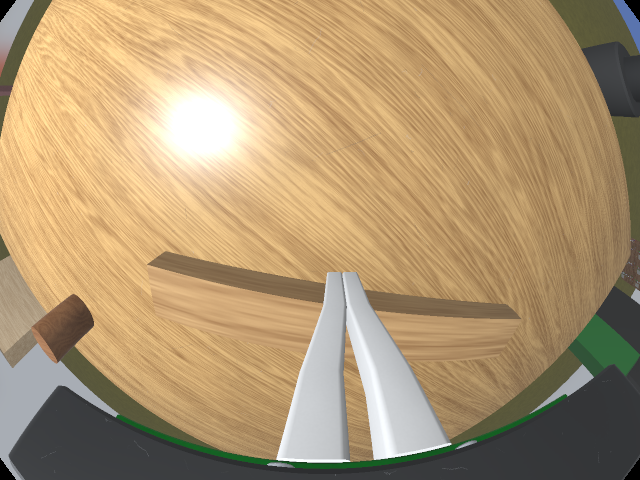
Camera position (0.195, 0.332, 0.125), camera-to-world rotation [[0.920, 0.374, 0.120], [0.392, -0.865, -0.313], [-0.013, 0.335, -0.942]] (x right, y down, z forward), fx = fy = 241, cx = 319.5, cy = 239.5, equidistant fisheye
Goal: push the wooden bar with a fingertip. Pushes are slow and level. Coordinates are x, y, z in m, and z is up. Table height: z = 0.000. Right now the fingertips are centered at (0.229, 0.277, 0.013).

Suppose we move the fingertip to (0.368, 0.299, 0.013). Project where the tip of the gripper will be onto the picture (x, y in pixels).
(513, 312)

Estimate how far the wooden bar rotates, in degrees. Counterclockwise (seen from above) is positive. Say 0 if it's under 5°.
0

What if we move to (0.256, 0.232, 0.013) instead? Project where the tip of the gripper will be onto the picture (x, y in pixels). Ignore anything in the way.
(349, 350)

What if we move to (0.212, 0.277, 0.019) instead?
(312, 276)

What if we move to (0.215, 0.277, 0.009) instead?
(317, 269)
